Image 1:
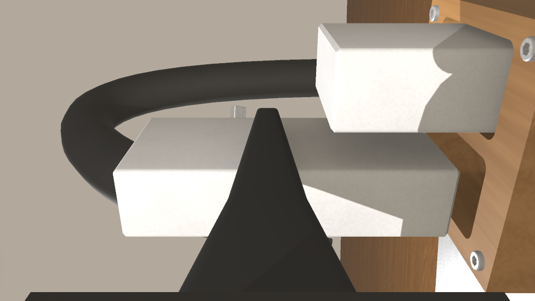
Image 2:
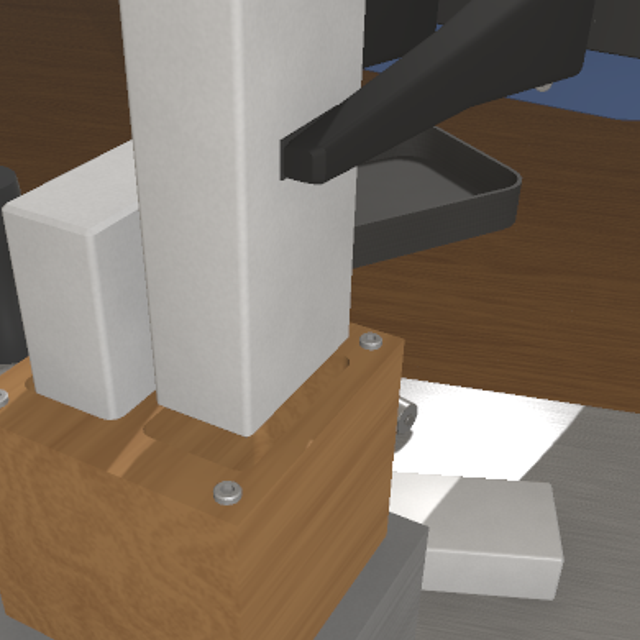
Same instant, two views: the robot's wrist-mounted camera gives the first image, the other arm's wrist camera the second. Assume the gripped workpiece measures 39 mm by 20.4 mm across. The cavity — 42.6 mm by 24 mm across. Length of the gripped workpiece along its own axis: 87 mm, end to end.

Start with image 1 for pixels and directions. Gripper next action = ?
It's lined up and straight, so slide it straight in.

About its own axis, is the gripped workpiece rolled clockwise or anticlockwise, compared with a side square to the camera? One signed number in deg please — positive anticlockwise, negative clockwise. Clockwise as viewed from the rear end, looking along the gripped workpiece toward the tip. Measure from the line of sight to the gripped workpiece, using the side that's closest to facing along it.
-27
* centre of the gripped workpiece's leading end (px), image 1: (429, 171)
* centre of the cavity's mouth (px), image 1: (446, 167)
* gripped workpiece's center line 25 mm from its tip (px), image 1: (345, 171)
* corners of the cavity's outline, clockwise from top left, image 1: (428, 106), (487, 162), (469, 243), (418, 170)
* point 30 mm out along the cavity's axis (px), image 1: (346, 167)
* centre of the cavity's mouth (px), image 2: (252, 393)
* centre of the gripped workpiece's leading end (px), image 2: (258, 370)
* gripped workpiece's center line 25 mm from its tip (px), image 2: (256, 256)
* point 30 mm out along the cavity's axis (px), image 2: (249, 257)
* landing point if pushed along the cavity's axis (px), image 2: (258, 392)
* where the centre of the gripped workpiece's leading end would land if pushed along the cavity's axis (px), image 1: (447, 171)

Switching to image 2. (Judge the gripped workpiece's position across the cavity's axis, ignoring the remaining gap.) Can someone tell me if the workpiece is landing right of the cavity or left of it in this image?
It's landing right of it.

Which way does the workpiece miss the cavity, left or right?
right
